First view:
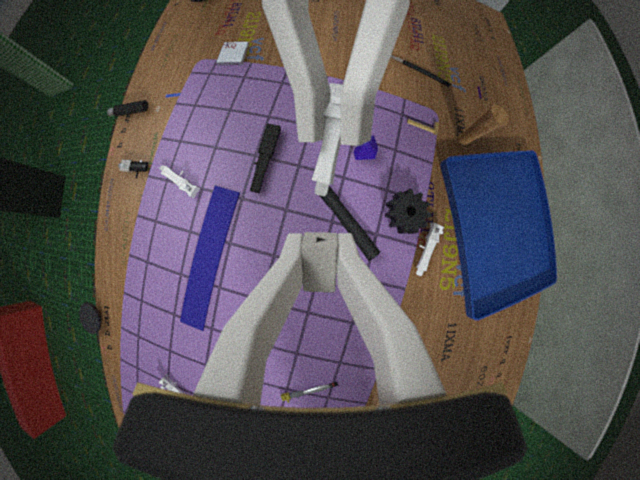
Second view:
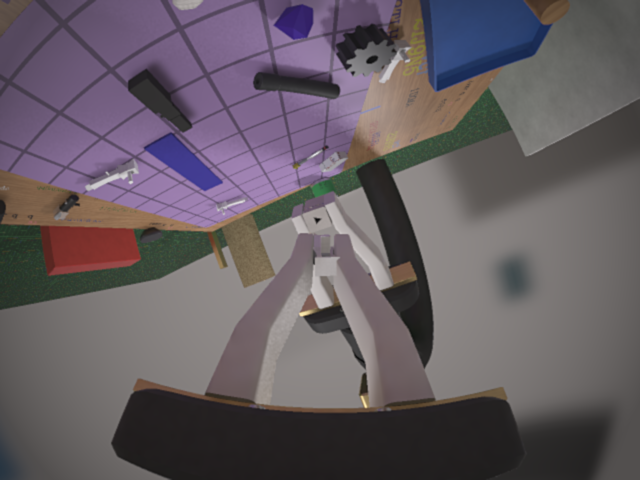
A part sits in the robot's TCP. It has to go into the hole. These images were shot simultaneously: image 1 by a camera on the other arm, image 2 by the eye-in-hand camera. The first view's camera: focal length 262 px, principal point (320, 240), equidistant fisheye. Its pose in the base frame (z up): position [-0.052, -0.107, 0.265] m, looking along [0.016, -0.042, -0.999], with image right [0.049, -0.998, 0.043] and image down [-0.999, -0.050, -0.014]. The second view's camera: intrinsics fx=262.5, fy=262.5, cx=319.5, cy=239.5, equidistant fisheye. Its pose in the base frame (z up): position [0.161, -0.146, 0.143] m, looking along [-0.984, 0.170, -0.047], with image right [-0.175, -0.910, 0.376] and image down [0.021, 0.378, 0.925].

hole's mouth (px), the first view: (320, 239)
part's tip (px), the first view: (319, 194)
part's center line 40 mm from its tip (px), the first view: (337, 119)
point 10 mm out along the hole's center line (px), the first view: (320, 223)
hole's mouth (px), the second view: (317, 220)
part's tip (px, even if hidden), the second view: (315, 236)
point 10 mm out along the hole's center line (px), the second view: (316, 225)
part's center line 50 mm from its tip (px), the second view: (325, 261)
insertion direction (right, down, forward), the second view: [0.03, -0.48, 0.88]
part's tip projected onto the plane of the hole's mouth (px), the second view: (317, 221)
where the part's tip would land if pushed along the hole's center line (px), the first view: (319, 240)
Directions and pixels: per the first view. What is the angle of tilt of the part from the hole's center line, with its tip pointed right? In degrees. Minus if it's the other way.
-12
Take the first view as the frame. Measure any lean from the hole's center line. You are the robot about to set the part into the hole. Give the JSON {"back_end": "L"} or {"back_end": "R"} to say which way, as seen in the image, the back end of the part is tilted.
{"back_end": "R"}
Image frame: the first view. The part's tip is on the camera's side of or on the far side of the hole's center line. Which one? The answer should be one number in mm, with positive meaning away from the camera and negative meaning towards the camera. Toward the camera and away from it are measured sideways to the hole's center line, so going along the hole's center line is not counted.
-0.8
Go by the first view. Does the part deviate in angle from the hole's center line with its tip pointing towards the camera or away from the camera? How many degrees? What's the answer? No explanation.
towards, 8°
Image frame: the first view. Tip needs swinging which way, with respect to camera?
Away from the camera.
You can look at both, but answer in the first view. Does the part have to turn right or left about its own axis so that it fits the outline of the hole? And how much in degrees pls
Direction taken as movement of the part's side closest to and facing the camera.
Unclear from this view: probably between 6° left and 27° right. A closer look or another angle would help.
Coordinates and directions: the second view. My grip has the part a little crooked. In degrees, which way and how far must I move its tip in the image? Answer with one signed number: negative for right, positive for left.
-7°
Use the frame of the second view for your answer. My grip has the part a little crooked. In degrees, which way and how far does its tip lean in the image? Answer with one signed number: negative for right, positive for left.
7°
